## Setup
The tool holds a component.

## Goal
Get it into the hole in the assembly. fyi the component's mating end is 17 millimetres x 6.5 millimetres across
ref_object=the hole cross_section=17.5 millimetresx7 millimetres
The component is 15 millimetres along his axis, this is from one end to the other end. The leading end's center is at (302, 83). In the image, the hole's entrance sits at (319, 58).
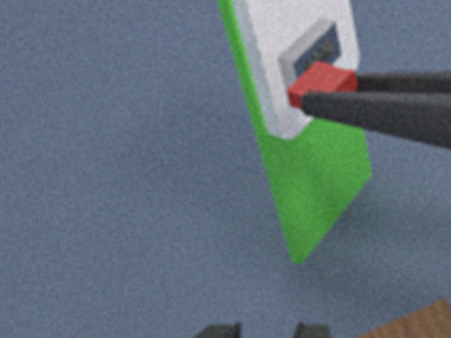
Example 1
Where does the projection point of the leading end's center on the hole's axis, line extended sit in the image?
(338, 62)
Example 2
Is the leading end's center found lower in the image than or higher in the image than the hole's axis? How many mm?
Lower, 10 mm
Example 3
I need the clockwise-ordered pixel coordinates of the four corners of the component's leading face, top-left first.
(284, 90), (316, 61), (319, 76), (288, 106)
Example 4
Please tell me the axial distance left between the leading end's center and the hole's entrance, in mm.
8 mm
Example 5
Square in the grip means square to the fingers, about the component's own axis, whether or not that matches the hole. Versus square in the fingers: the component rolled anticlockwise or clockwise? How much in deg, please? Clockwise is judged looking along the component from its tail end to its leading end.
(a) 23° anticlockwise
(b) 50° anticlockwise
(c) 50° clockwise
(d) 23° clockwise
a
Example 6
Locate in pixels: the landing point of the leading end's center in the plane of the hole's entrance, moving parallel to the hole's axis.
(283, 78)
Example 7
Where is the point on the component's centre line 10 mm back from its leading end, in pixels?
(327, 90)
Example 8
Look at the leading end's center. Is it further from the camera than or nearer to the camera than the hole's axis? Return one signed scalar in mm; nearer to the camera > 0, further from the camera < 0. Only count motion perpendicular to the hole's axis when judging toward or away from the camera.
+17
